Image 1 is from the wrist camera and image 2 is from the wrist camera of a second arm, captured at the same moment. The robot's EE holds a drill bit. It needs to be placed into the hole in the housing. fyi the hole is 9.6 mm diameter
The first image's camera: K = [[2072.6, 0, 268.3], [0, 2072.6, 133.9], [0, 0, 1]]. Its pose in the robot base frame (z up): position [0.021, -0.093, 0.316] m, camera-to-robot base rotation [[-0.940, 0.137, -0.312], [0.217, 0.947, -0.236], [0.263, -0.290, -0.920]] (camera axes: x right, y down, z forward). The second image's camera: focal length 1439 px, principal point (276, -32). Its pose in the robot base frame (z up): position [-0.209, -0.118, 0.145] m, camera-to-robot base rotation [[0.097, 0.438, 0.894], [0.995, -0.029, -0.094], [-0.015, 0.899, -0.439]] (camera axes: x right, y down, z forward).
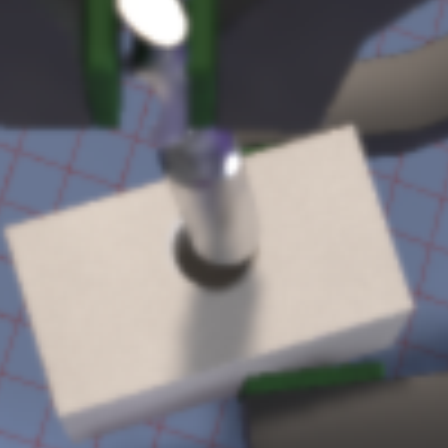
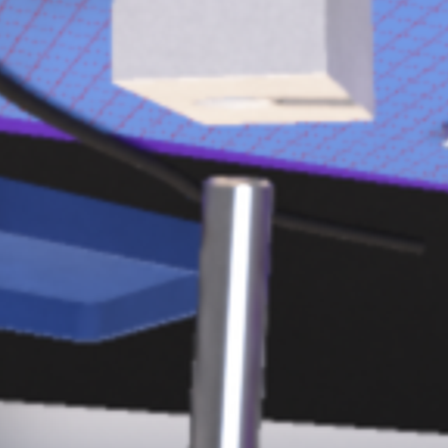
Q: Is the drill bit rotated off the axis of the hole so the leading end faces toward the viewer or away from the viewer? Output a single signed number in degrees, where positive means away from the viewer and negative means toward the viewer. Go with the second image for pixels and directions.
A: -5
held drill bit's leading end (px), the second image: (238, 178)
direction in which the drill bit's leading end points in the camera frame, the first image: [0.07, 0.29, 0.95]
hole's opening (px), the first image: (213, 247)
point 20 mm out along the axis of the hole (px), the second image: (238, 272)
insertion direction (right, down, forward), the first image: [-0.03, 0.25, 0.97]
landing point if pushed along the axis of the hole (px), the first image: (225, 247)

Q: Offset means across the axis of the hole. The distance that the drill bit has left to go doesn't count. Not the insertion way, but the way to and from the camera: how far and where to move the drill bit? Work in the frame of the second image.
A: 1 mm farther from the camera

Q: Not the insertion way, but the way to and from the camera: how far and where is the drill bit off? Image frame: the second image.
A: 1 mm too close to the camera
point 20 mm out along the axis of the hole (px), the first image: (214, 211)
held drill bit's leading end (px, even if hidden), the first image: (226, 231)
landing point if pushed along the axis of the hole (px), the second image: (238, 101)
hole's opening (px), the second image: (237, 102)
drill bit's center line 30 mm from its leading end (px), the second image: (224, 439)
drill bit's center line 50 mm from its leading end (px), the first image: (178, 95)
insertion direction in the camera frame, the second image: [-0.01, -0.98, 0.21]

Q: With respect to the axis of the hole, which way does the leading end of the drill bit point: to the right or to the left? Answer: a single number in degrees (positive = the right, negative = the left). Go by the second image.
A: +3

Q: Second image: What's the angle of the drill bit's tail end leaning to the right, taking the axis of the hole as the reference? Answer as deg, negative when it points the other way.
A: -3
